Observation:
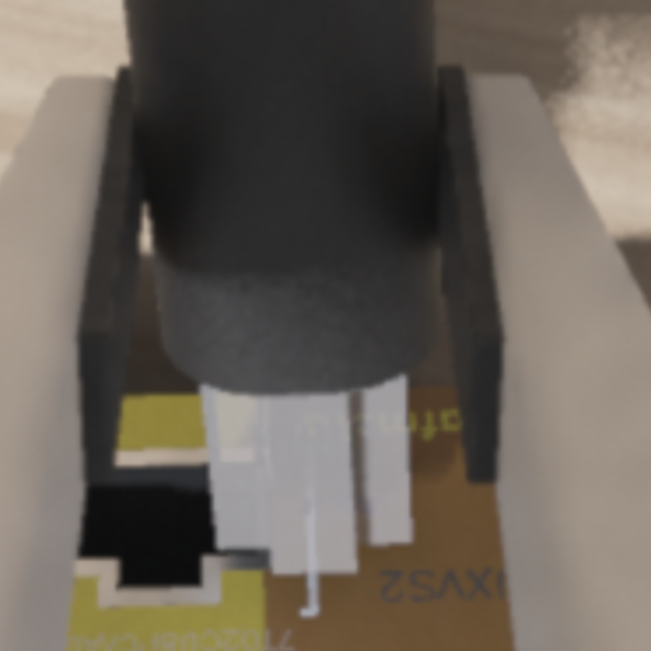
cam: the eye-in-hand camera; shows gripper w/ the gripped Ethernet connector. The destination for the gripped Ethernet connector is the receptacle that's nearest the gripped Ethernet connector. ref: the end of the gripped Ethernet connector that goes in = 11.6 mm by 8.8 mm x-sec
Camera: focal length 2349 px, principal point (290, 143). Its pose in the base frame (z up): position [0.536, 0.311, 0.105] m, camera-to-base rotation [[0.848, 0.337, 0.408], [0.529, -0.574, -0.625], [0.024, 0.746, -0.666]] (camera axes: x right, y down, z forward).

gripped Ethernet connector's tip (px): (315, 509)
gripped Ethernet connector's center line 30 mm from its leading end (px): (286, 109)
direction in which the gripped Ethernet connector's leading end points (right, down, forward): [0.06, 0.81, 0.59]
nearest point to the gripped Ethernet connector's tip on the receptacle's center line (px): (159, 501)
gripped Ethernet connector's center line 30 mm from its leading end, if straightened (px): (307, 191)
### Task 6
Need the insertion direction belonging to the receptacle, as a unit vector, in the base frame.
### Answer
[0.55, -0.84, 0.00]
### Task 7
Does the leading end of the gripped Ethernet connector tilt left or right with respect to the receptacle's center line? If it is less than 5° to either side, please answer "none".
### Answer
none
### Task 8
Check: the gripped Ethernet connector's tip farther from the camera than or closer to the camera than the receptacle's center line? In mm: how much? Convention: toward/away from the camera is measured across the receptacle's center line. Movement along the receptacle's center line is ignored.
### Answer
closer, 1.4 mm
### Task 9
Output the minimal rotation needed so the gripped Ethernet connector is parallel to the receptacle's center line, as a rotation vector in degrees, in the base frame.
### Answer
[10, 7, -2]
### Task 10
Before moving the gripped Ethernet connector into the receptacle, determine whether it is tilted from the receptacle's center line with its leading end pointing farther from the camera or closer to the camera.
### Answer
closer
